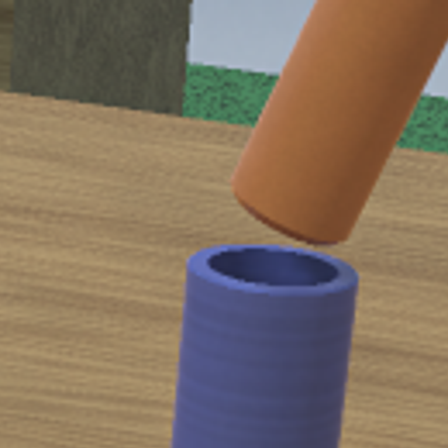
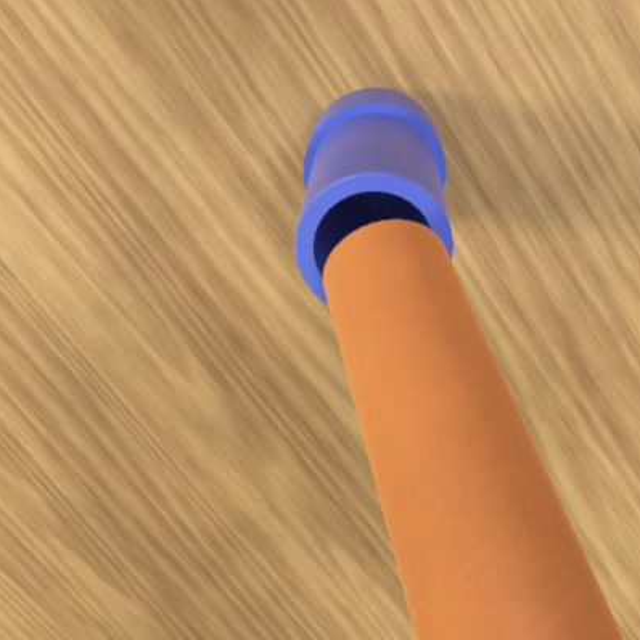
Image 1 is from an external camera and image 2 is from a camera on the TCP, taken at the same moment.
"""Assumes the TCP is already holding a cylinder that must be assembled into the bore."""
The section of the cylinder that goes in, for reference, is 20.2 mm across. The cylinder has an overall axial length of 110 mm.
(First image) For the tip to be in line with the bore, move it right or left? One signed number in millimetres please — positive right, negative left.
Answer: -0.9
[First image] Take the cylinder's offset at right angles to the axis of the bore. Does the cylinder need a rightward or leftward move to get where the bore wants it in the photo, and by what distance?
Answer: Leftward, 0.9 mm
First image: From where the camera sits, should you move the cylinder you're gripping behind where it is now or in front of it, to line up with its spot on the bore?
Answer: In front
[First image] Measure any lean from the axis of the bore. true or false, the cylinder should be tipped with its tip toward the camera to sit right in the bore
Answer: true
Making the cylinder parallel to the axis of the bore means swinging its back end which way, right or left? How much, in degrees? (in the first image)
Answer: left, 20°
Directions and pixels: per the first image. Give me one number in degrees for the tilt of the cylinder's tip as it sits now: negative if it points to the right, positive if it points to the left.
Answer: +20°
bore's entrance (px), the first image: (273, 267)
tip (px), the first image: (284, 217)
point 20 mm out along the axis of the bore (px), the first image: (287, 134)
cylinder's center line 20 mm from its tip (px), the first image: (344, 97)
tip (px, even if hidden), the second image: (383, 265)
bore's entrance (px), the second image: (373, 249)
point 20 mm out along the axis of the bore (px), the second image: (373, 300)
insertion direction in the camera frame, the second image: [0.04, -0.38, 0.92]
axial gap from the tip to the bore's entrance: 7.4 mm
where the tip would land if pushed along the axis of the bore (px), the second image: (383, 248)
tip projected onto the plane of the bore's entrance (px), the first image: (279, 265)
